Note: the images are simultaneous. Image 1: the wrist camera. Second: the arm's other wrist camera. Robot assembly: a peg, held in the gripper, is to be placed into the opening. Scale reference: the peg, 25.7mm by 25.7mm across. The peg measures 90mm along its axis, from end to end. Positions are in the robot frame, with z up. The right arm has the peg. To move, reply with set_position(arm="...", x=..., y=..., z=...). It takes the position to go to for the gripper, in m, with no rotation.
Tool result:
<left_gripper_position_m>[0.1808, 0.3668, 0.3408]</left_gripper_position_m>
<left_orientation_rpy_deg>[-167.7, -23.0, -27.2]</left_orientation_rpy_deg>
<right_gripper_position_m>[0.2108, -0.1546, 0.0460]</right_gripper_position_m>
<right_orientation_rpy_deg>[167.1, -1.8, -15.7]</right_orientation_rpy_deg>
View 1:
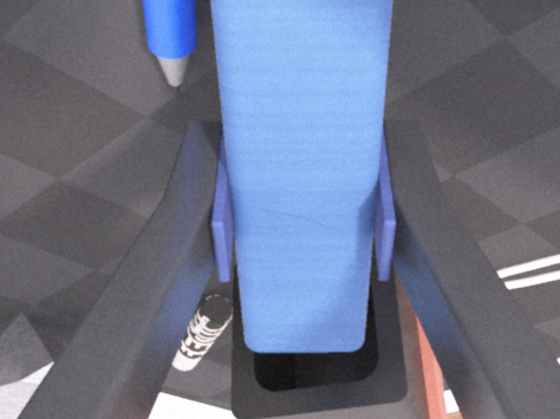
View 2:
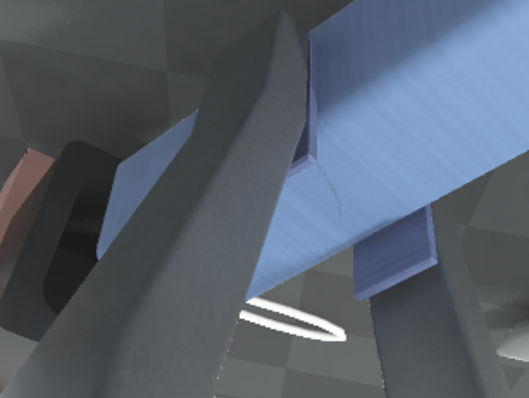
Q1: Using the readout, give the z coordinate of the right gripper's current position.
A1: 0.0460
